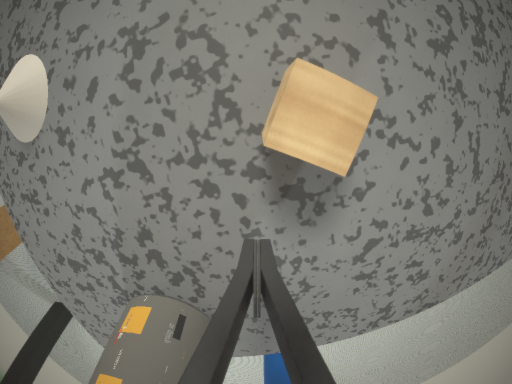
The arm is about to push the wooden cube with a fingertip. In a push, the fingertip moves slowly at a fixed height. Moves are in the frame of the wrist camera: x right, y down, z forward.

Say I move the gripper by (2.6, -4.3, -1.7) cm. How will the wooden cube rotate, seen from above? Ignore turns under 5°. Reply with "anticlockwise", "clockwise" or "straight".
anticlockwise
